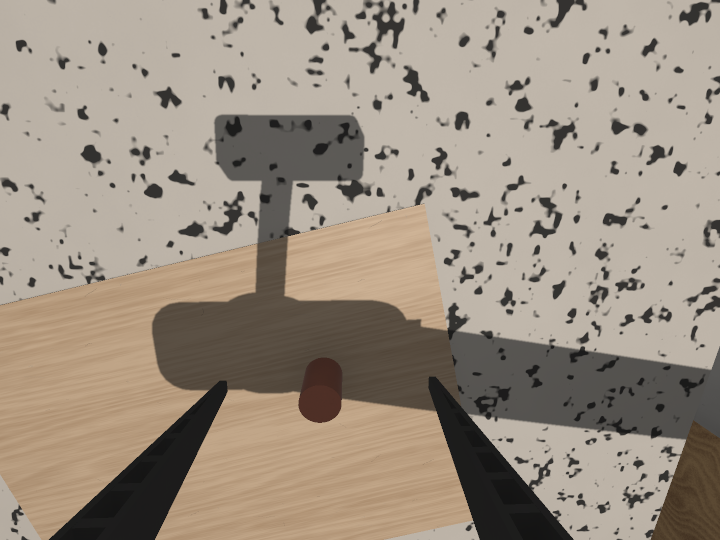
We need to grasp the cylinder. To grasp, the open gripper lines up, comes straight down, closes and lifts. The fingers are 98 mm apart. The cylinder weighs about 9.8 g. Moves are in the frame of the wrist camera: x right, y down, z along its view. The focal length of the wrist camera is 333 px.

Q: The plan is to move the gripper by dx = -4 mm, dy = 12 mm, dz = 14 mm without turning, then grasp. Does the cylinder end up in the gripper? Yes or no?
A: Yes

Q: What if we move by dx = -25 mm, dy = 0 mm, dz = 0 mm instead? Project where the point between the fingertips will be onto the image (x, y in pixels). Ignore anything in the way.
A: (277, 383)

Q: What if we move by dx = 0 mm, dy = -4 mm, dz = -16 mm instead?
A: (325, 387)
